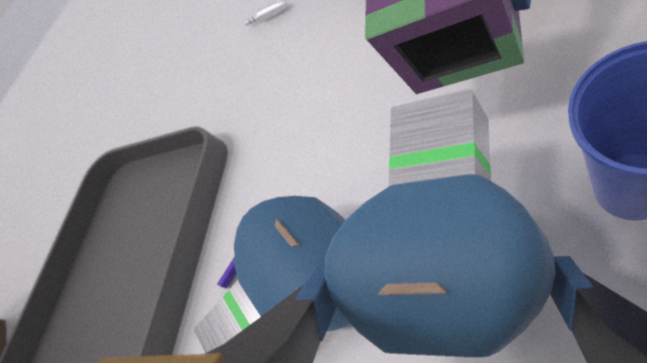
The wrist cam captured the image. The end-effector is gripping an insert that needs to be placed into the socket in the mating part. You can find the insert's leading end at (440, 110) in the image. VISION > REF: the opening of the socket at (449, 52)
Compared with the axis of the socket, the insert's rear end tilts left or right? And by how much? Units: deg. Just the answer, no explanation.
Left, 1.3 degrees
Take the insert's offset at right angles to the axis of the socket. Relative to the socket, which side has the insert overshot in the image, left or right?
Left
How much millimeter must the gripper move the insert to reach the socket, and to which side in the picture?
3 mm to the right
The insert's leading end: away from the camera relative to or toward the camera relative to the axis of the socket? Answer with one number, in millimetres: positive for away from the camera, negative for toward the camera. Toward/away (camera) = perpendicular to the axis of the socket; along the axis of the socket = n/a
1
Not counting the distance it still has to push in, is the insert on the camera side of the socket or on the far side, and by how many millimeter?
On the far side, 1 mm.
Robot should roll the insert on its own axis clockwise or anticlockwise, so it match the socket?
anticlockwise
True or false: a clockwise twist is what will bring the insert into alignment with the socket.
False
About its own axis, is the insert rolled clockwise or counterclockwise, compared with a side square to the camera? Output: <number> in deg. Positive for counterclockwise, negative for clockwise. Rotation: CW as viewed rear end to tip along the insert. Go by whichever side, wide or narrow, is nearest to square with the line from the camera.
21.6
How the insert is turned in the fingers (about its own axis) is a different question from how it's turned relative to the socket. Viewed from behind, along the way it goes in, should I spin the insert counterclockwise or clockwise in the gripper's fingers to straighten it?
clockwise
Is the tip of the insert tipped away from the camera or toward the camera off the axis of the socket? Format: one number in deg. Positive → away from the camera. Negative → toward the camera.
-1.3
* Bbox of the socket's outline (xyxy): [396, 17, 498, 80]
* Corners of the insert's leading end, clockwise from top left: (393, 105), (470, 87), (485, 114), (416, 128)
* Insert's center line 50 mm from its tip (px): (442, 275)
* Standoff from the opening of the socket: 20 mm
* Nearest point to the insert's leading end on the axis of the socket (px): (451, 108)
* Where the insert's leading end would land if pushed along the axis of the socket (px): (439, 54)
